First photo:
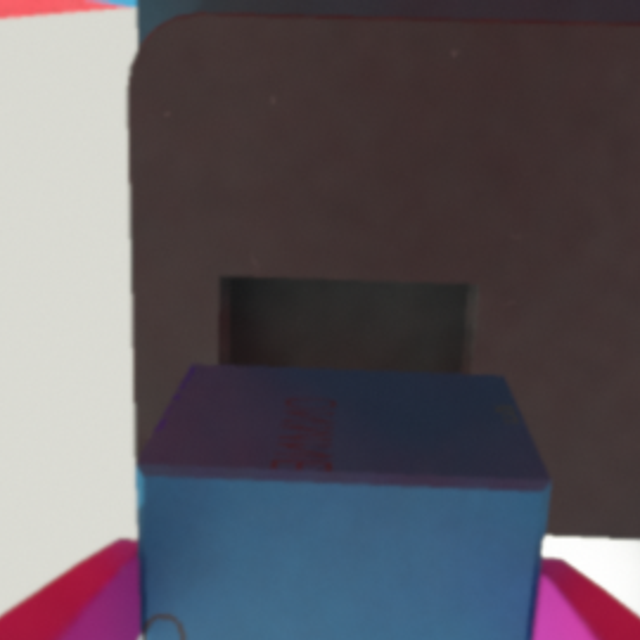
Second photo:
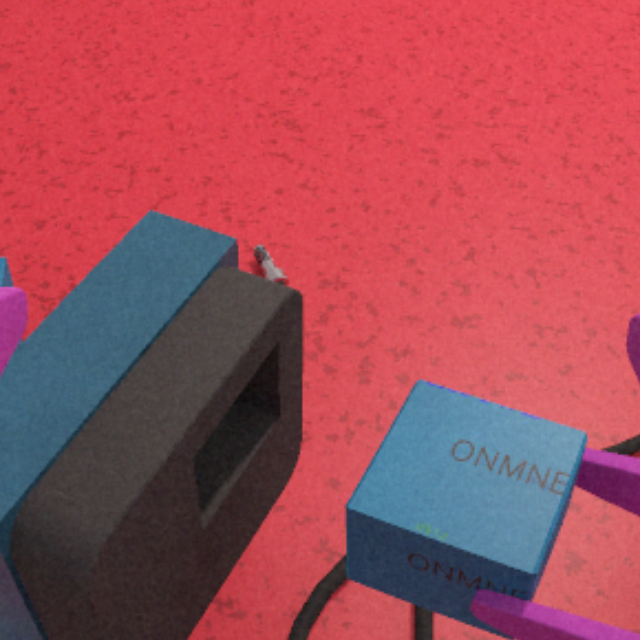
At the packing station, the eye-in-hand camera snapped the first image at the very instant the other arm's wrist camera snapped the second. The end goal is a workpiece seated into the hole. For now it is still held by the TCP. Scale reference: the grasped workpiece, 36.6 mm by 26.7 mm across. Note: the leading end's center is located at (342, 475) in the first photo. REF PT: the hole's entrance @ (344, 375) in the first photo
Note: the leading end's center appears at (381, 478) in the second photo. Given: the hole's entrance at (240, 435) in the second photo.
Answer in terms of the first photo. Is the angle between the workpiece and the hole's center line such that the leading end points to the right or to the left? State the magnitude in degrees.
0°
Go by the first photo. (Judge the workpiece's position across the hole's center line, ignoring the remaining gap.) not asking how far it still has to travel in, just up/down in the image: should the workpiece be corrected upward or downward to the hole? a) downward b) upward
b
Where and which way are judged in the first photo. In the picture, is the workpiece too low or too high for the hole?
It's too low in the picture.
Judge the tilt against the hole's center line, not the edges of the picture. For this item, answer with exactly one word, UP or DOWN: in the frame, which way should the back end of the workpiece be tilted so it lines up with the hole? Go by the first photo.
UP
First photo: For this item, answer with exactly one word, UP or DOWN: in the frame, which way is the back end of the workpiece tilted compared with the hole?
DOWN
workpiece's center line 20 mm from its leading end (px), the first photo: (339, 536)
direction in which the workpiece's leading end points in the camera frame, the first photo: [0.05, -0.40, 0.91]
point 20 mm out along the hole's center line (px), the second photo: (320, 468)
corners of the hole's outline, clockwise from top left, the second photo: (279, 340), (279, 417), (202, 530), (193, 458)
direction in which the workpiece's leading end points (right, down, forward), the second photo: [-0.89, -0.28, 0.36]
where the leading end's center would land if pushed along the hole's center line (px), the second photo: (239, 420)
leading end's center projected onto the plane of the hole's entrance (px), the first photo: (344, 414)
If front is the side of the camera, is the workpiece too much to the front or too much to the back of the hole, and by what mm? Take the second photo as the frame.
Too much to the front, 5.0 mm.
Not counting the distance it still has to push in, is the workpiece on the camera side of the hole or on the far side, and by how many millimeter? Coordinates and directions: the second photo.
On the camera side, 5.0 mm.
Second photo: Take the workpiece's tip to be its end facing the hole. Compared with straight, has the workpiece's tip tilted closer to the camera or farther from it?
Farther from the camera.
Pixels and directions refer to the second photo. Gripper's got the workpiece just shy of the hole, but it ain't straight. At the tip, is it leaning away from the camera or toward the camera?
Away
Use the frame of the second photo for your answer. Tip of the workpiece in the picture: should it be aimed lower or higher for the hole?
higher
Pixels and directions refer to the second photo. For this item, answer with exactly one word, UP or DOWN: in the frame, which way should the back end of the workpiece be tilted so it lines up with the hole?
DOWN
